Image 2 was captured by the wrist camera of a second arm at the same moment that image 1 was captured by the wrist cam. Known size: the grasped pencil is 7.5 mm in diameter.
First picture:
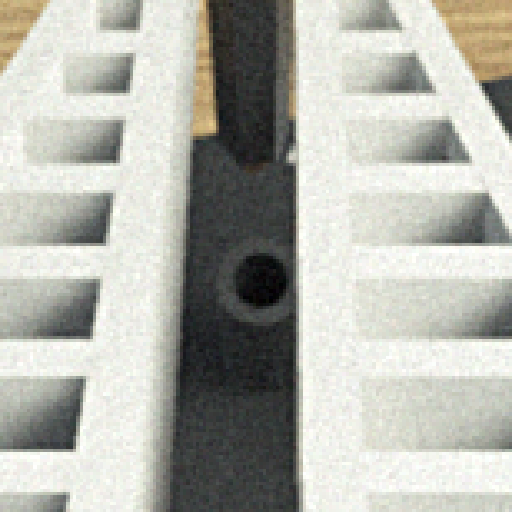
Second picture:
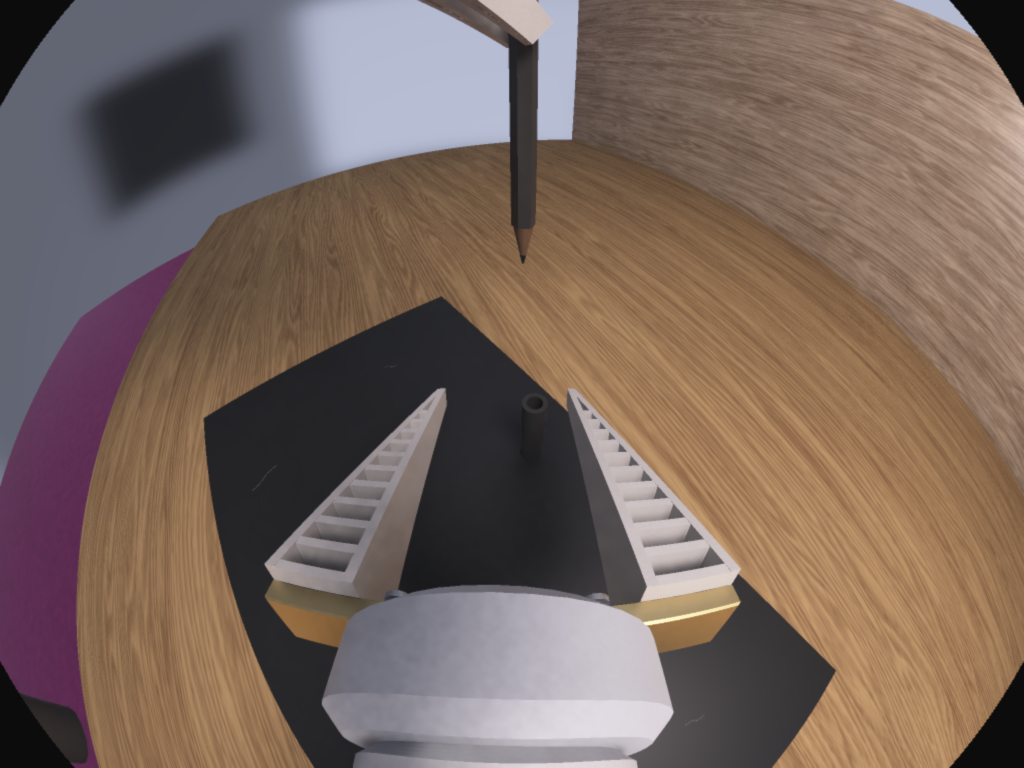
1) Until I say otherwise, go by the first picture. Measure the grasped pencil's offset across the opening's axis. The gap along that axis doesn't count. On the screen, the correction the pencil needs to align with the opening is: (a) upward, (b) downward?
(a) upward
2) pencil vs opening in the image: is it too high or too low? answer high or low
low
